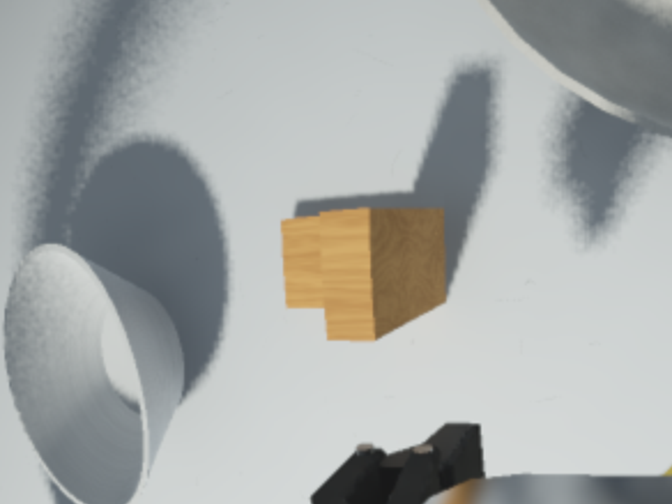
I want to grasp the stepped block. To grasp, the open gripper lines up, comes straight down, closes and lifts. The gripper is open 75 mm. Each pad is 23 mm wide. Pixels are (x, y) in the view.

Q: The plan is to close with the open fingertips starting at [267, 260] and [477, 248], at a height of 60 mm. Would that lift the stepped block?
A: Yes.
